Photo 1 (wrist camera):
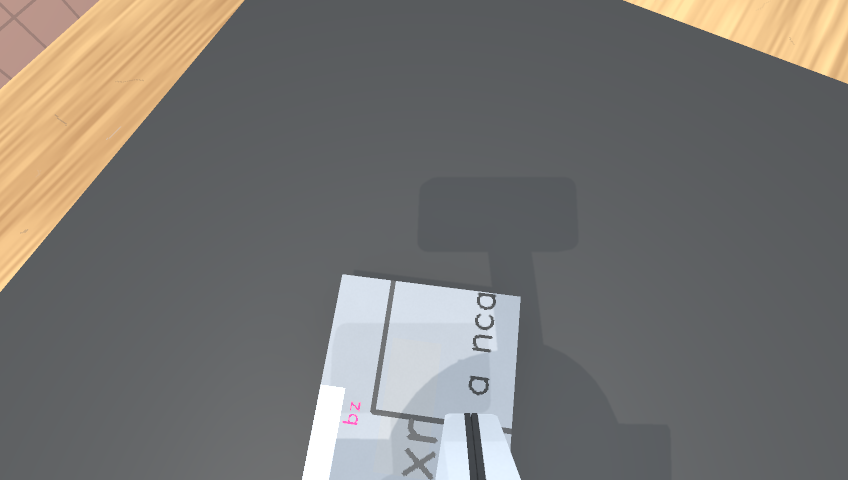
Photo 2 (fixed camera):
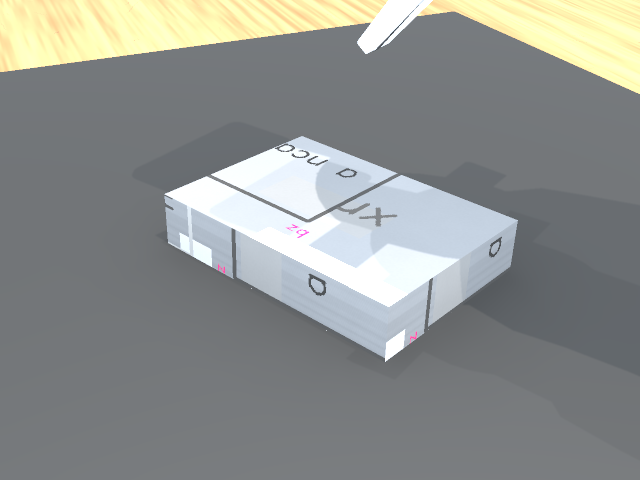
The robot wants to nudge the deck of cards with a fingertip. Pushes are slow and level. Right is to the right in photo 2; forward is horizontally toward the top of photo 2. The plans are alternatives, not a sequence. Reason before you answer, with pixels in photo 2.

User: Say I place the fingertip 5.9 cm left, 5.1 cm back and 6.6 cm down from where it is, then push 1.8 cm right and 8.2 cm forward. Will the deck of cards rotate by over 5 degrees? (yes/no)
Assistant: Center of mass: (337, 232)
Path: (178, 296) to (252, 180)
Looking along the push, its line passes 4.1 cm left of the center of mass.
Pushing on the left turns it clockwise.
Answer: yes

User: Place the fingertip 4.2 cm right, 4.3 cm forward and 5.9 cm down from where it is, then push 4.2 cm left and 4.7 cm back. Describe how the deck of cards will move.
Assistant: Center of mass: (337, 232)
Path: (462, 155) to (362, 209)
The line of the push goes through the center of mass.
That leaves almost no lever to turn it.
Answer: It slides along with almost no turn.

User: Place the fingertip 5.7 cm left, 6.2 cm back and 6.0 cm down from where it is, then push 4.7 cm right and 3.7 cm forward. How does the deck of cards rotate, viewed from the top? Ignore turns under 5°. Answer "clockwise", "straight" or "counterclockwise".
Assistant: Center of mass: (337, 232)
Path: (177, 302) to (333, 242)
Looking along the push, its line passes 0.9 cm right of the center of mass.
Pushing on the right turns it counterclockwise.
Answer: counterclockwise
